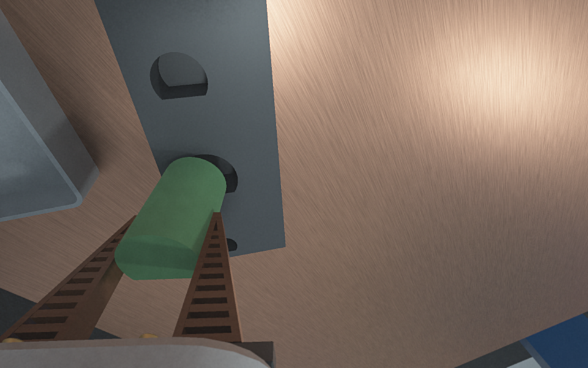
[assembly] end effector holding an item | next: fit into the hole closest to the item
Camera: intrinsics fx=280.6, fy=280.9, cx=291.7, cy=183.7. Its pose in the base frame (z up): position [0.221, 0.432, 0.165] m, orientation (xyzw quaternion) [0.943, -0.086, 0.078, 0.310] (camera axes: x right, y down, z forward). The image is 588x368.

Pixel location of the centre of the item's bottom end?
(195, 183)

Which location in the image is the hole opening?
(206, 181)

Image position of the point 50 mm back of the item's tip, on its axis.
(164, 254)

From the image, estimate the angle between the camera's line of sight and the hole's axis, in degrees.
34°

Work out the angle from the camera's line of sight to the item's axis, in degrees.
39°

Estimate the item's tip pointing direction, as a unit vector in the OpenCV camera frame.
[-0.02, -0.59, 0.81]

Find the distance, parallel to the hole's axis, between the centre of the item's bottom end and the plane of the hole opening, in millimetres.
4.5 mm

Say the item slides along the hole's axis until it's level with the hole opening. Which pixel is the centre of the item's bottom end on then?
(196, 178)

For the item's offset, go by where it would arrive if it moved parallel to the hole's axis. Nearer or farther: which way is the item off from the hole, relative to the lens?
Nearer

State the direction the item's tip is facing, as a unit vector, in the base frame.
[0.18, -0.02, -0.98]

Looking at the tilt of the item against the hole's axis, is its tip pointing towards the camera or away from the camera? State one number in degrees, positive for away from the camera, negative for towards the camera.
-3

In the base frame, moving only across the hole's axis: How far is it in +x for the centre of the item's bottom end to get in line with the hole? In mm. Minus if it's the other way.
4.8

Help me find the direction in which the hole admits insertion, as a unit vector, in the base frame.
[0.00, 0.00, -1.00]

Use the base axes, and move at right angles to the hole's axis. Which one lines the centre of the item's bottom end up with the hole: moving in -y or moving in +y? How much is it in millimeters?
-y, 3.2 mm

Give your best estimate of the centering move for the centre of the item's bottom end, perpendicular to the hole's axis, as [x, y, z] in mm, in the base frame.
[4.8, -3.2, 0.0]
